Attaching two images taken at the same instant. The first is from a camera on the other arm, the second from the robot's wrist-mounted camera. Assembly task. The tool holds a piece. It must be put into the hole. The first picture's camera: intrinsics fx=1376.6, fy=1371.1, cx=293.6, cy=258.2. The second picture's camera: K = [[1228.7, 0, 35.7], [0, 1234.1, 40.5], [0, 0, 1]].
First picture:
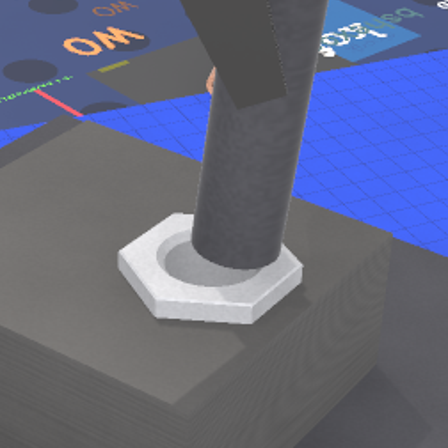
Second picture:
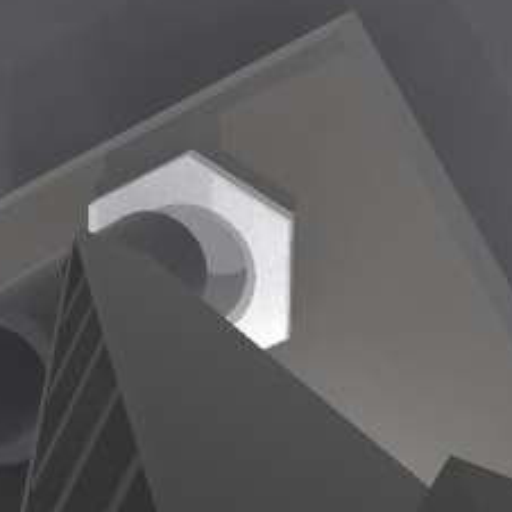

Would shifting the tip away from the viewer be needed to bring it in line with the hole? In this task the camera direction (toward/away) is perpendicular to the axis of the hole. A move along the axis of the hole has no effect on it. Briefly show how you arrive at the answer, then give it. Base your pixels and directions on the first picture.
The first picture: tip at [236, 243], hole at [210, 256]
The second picture: tip at [150, 269], hole at [185, 272]
Let g be the gap along the axis, d the offset away from the first picture's camera, and s the offset to the right in the first picture
s ≈ 4.6 mm
In the first picture it looks 2.6 mm out along the axis: 0.84 g + 0.54 d - 0.01 s = 2.6
In the second picture it looks 2.6 mm out along the axis: 0.35 g + 0.93 d + 0.08 s = 2.6
Solving: g = 2.1 mm, d = 1.6 mm
Final answer: No
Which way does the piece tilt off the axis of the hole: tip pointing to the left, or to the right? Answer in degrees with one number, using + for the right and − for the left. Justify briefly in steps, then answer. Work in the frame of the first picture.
Tip at [236, 243]
30 mm back along its center line: [259, 103]
If it were straight, that would be at [243, 100]
The difference has a component of 16.0 px to the right
At about 5.66 px/mm, that's 16.0 / 5.66 = 2.8 mm
Its back end leans asin(2.8 / 30) = 5° that way, so its tip points to the left
Final answer: -5
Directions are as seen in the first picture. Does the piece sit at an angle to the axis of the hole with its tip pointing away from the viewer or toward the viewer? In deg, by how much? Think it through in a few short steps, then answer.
Tip at [236, 243]
30 mm back along its center line: [259, 103]
If it were straight, that would be at [243, 100]
The difference has a component of 1.6 px toward the viewer
At about 2.53 px/mm, that's 1.6 / 2.53 = 0.6 mm
Its back end leans asin(0.6 / 30) = 1° that way, so its tip points away from the viewer
Final answer: 1° away
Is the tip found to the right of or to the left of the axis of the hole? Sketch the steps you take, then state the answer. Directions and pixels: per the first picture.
Tip at [236, 243], hole at [210, 256]
Gap along the axis ≈ 2.1 mm
Pushed straight in, it lands at [235, 252]
Its miss has a component of 24.5 px to the right
Scale that way ≈ 5.3 px/mm
Offset = 24.5 / 5.3 = 4.6 mm
Final answer: Right
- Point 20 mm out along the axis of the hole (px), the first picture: [214, 163]
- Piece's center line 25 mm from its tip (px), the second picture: [92, 312]
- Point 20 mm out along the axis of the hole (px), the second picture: [155, 316]
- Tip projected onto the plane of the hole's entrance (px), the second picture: [153, 264]
